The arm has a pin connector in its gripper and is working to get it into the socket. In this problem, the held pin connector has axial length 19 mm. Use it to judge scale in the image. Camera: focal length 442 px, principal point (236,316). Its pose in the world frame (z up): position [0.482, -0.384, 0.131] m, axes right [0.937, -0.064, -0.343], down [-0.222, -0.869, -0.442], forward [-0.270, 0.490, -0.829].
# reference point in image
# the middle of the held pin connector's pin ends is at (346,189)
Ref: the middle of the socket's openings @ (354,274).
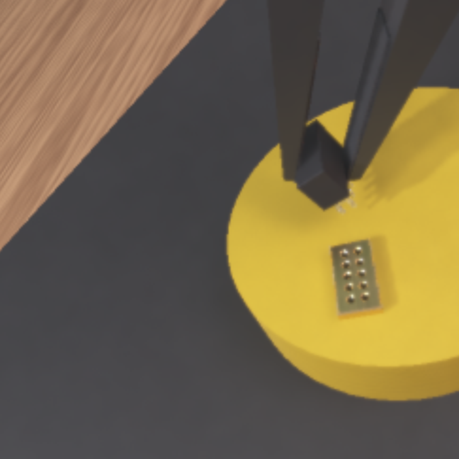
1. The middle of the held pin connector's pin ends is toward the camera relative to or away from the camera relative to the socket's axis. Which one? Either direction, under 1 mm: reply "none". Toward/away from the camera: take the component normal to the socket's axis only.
away

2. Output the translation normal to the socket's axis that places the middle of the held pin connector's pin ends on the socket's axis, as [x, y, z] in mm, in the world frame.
[-3.2, -26.3, 0.0]

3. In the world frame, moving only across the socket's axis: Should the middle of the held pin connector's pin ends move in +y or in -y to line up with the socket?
-y

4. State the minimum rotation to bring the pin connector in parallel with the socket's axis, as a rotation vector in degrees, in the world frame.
[1, 24, 0]

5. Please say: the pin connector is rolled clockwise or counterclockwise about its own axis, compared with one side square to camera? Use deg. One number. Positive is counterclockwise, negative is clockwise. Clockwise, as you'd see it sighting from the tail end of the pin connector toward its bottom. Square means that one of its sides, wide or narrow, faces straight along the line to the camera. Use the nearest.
-26
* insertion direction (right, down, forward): [0.34, 0.44, 0.83]
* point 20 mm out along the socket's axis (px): (343,227)
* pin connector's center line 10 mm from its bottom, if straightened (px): (340,163)
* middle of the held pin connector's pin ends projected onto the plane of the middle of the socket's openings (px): (347,196)
